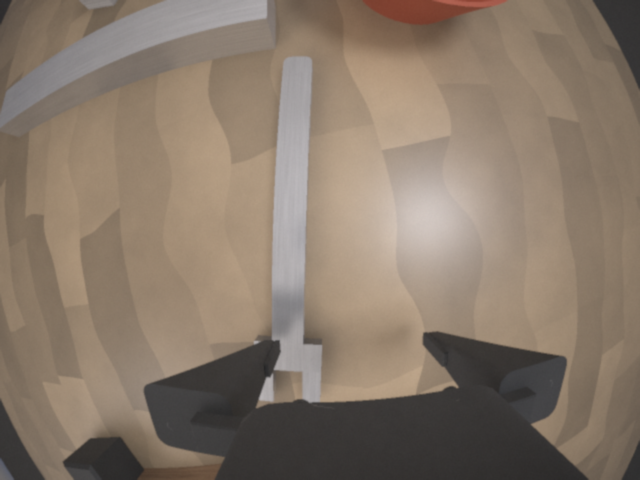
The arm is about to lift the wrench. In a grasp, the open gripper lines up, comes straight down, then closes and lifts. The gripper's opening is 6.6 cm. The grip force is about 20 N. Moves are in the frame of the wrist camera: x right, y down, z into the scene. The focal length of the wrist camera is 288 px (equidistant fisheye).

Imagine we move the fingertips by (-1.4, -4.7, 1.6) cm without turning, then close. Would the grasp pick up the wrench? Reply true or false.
true

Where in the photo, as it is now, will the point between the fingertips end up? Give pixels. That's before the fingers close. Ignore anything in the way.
(321, 240)
